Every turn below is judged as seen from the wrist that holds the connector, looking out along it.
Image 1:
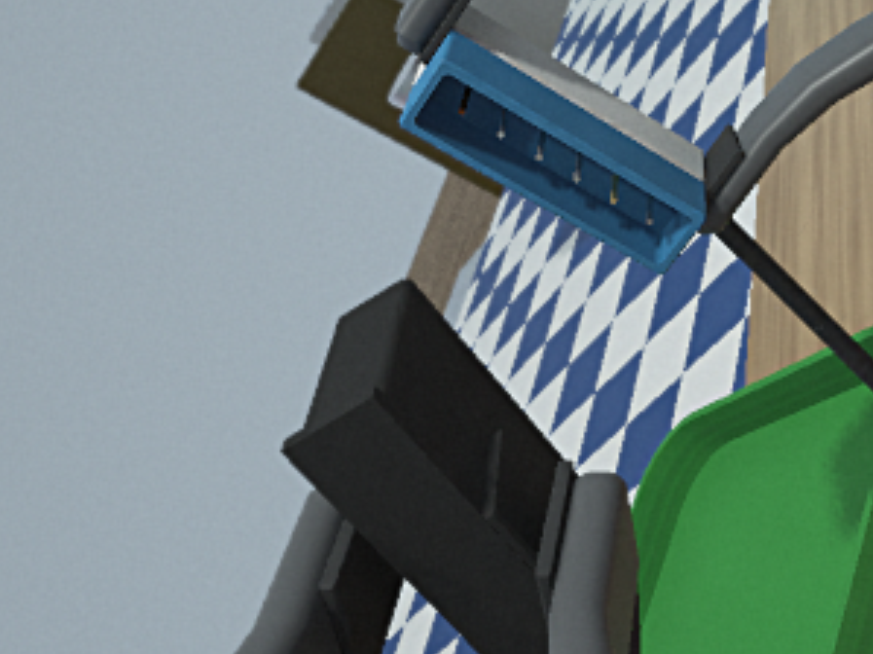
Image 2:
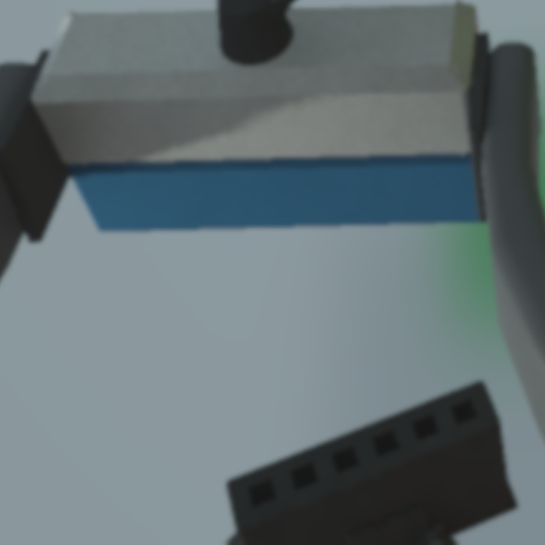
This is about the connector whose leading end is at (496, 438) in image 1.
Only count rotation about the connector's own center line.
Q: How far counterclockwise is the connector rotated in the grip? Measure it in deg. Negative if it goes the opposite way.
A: 27
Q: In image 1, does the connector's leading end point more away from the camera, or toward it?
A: Away
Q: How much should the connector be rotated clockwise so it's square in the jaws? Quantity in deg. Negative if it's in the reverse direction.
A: 27
